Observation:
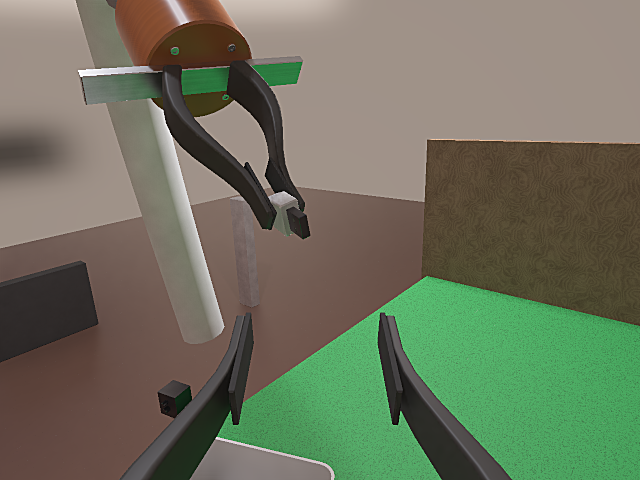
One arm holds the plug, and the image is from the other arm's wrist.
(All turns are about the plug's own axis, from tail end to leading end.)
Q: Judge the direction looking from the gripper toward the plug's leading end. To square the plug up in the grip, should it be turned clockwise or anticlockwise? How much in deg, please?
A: 10° anticlockwise
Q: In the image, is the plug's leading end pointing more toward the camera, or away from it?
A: Toward
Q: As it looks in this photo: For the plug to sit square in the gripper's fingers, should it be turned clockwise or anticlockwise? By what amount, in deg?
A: 10° clockwise
